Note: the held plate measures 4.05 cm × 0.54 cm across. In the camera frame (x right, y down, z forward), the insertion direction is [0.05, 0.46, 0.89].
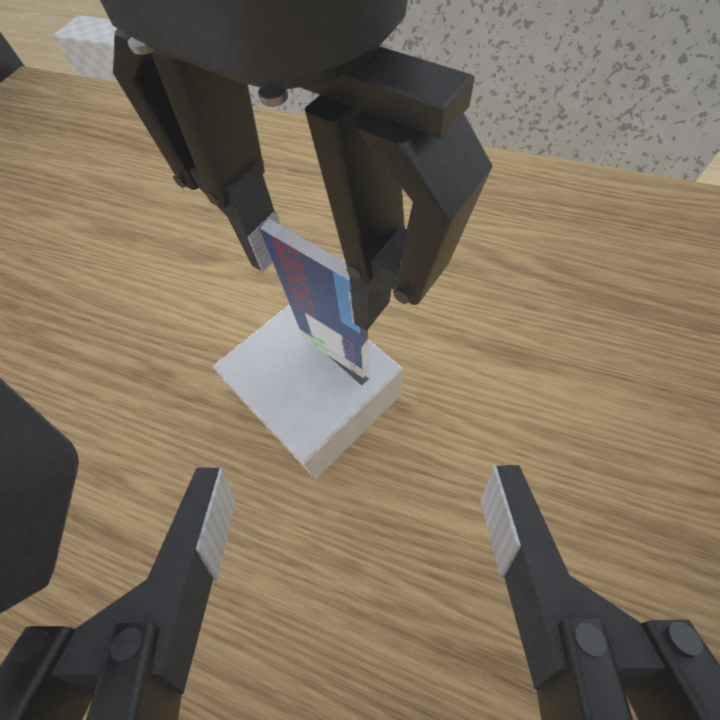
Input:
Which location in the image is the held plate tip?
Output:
[335, 354]
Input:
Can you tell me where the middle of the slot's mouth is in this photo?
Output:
[339, 359]
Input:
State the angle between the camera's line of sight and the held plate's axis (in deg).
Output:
22 degrees
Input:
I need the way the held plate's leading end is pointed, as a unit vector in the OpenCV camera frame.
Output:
[0.03, 0.35, 0.94]
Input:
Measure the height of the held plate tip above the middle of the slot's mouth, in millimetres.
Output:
3.8 mm
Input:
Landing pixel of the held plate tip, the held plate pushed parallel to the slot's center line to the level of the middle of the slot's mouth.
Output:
[336, 357]
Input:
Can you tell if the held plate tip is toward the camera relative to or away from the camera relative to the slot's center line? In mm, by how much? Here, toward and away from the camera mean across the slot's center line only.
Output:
Away, 1.1 mm
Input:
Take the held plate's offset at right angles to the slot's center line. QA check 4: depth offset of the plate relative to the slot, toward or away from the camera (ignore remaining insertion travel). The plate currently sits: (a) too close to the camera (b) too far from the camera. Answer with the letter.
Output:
b
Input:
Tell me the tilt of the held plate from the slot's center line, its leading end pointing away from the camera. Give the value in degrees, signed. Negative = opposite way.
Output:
7
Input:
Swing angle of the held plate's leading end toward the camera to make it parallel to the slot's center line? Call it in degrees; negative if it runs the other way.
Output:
7
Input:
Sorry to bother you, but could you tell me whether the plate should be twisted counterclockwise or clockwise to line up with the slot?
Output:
Clockwise
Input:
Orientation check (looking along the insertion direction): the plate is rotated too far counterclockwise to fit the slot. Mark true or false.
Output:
True
